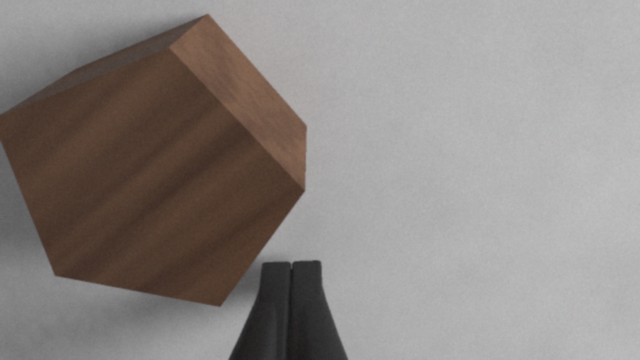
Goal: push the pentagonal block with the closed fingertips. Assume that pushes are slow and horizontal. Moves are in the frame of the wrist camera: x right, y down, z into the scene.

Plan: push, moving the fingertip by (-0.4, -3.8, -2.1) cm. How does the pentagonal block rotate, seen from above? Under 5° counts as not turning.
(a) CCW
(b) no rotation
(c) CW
a
